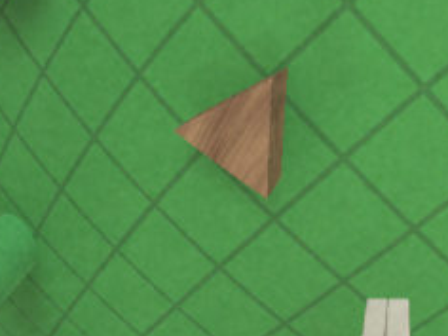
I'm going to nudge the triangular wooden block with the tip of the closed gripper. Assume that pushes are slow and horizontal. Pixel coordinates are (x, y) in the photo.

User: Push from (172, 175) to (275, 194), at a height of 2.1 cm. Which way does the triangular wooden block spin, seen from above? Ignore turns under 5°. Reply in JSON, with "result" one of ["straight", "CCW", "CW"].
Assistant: {"result": "CCW"}

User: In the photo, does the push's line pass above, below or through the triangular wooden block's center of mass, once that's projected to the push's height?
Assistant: Below it

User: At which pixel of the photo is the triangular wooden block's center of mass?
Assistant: (244, 128)

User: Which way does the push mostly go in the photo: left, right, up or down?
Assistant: right
